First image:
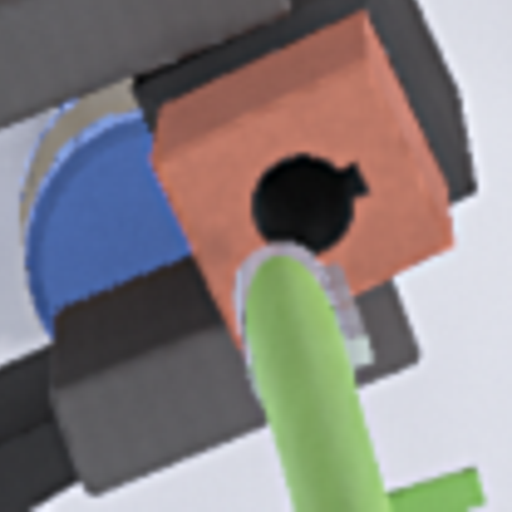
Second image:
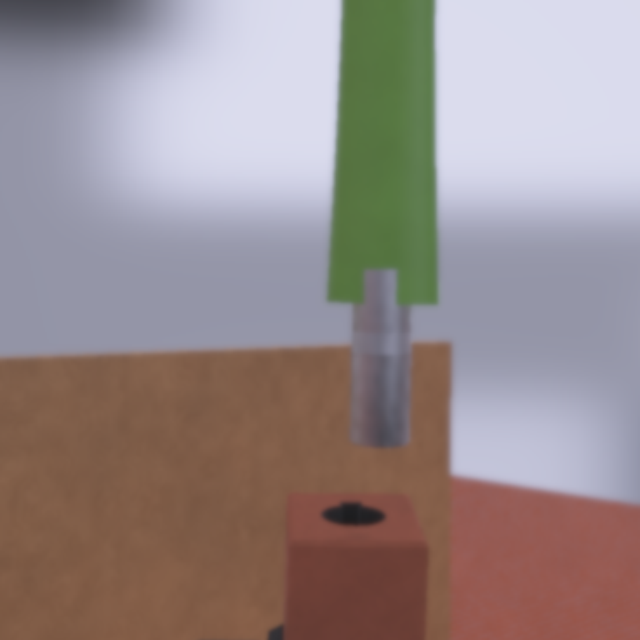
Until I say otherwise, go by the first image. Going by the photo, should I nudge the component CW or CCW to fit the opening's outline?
Nudge it 11° CCW.

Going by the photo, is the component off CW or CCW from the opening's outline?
It's off 11° CW.

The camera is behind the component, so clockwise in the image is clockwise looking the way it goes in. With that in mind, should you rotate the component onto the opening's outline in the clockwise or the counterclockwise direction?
Rotate it in the counterclockwise direction.

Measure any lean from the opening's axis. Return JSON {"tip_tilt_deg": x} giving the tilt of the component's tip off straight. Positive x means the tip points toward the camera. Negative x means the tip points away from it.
{"tip_tilt_deg": -3}

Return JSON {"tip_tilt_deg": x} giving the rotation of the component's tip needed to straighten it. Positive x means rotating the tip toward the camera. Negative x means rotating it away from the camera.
{"tip_tilt_deg": 3}

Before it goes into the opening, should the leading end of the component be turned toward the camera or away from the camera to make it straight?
toward

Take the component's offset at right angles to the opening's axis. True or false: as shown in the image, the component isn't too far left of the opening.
False

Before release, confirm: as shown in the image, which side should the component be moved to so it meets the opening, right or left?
Right

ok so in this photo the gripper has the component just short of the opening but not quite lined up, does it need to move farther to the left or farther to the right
farther to the right

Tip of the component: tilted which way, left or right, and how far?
5° to the left

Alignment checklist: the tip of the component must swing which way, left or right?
right

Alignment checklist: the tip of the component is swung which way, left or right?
left

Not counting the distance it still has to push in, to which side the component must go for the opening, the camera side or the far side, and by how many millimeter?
To the camera side, 2.7 mm.

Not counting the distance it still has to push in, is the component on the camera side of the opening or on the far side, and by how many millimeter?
On the far side, 2.7 mm.
